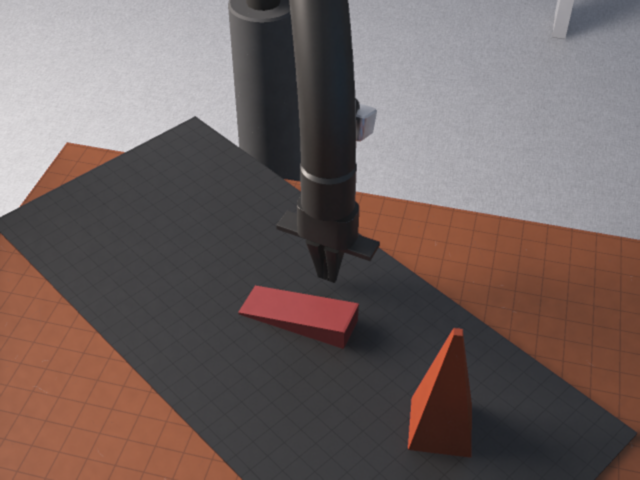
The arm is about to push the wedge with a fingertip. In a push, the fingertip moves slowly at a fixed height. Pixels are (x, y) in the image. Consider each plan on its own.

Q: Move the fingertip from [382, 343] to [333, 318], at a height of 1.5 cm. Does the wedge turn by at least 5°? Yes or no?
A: No

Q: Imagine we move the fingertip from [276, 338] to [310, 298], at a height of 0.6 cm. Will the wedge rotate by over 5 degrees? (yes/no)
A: yes

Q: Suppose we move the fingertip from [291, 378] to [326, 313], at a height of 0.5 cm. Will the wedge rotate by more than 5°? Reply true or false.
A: true

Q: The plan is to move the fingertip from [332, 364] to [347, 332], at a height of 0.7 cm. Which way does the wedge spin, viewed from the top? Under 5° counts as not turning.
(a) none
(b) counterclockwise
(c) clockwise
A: b

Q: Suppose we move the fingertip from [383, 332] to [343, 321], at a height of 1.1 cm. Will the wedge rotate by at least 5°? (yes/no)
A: no

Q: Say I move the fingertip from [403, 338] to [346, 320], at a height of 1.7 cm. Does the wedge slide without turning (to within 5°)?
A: Yes.

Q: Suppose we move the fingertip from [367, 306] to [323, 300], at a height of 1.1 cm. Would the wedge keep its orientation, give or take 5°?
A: Yes.

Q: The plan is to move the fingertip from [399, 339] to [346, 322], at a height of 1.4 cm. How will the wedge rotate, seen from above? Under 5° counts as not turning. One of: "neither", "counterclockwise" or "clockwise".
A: neither

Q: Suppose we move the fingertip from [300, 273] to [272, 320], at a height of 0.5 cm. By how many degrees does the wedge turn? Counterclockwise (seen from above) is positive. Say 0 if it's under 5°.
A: 39

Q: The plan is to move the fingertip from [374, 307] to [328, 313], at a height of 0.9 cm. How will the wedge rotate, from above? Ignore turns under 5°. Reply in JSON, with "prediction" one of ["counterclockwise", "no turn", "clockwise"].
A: {"prediction": "clockwise"}

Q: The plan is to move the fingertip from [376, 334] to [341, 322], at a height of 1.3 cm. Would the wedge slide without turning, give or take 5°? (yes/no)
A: yes

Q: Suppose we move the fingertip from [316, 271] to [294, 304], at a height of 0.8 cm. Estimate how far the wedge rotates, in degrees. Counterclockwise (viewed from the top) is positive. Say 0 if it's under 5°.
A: 15

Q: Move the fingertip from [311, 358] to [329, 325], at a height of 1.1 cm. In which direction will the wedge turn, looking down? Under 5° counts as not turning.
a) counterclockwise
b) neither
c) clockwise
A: a
